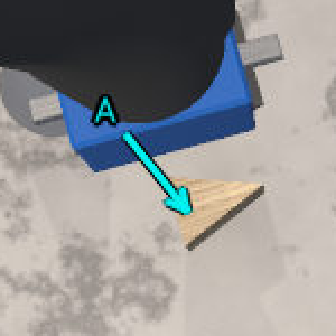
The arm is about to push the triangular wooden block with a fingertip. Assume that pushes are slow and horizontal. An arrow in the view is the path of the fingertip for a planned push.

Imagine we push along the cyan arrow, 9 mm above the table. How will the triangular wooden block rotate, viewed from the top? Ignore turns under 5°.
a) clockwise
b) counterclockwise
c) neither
b
